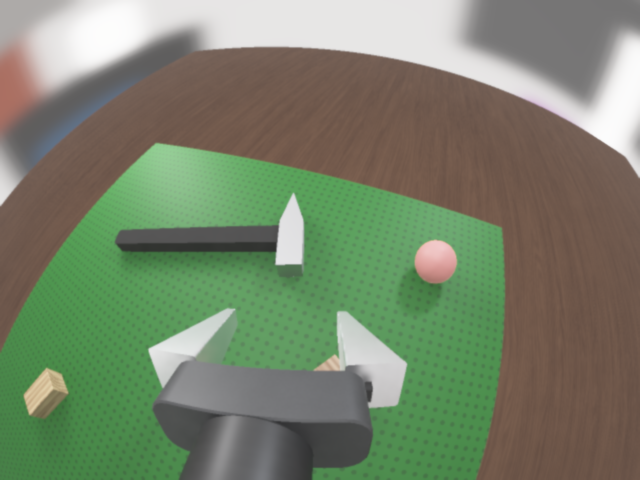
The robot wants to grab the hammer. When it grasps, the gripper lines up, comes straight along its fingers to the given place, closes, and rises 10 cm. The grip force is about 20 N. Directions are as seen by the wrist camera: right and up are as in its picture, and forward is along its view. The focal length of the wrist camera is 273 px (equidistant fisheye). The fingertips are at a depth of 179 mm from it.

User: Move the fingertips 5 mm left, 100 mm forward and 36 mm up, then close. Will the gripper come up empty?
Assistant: No
